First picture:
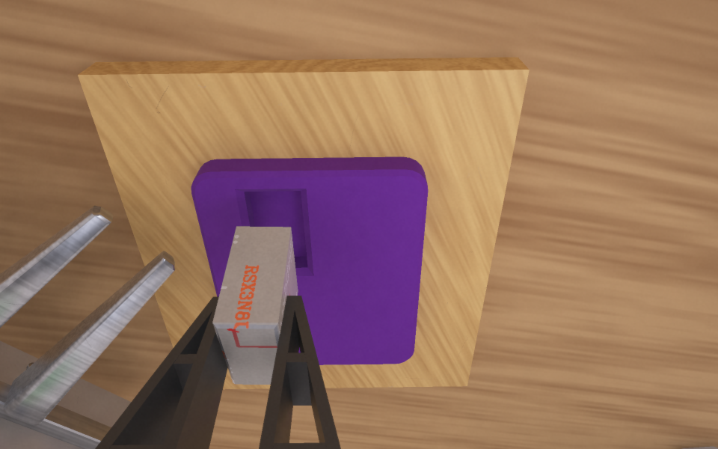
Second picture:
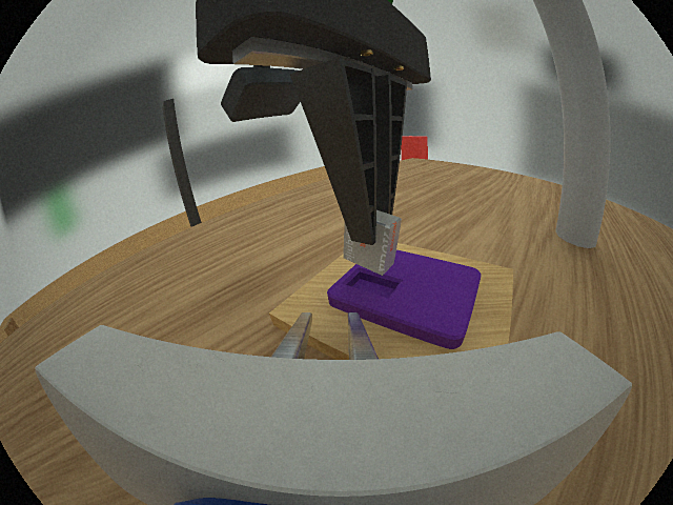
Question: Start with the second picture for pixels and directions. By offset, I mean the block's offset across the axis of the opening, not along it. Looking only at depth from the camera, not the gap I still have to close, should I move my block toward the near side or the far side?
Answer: Toward the near side.
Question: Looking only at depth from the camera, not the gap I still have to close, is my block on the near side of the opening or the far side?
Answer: It's on the far side.
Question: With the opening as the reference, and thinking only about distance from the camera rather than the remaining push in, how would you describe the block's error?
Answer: Further from the camera than the target
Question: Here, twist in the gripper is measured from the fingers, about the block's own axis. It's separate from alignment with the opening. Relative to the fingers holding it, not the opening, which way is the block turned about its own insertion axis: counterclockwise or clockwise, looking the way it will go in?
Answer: Clockwise
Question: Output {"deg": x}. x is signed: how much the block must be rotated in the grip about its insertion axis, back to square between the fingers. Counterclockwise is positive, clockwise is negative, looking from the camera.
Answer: {"deg": 2}
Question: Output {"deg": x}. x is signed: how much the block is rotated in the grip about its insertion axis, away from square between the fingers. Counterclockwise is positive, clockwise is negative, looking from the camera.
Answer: {"deg": -2}
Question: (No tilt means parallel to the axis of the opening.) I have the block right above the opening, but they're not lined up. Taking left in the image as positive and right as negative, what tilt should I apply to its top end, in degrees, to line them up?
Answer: 8°
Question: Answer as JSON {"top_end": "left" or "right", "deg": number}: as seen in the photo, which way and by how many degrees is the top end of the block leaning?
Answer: {"top_end": "right", "deg": 8}
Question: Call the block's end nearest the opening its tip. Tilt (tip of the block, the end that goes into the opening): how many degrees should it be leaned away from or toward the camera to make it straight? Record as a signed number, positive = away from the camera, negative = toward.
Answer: -5°
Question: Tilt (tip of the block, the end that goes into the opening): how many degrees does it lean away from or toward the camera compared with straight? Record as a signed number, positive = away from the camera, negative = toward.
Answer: 5°
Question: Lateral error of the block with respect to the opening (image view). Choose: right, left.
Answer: Left
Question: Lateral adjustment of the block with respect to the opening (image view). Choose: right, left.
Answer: Right
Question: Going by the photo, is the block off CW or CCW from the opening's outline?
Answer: It's off 2° CW.
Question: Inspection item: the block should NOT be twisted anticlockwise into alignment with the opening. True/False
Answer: False
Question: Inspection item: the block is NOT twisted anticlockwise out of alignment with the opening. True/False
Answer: True
